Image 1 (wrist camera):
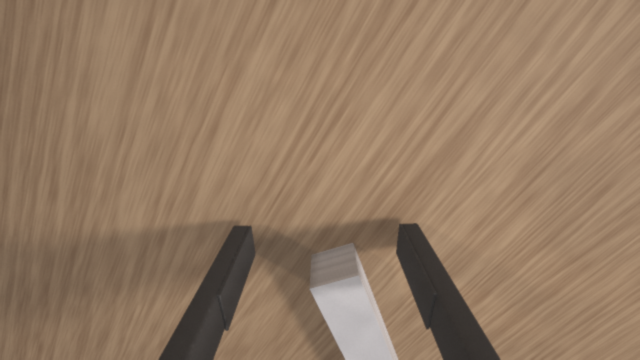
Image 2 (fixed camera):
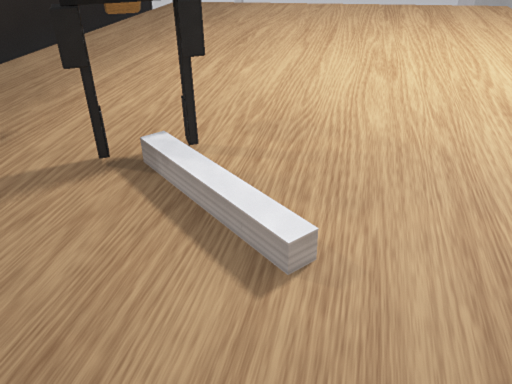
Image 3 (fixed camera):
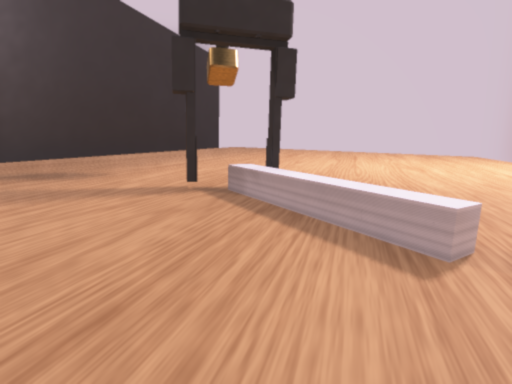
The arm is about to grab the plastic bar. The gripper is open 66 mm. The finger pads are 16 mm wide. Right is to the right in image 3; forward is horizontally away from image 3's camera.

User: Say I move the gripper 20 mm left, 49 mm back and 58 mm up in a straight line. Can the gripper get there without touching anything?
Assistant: Yes
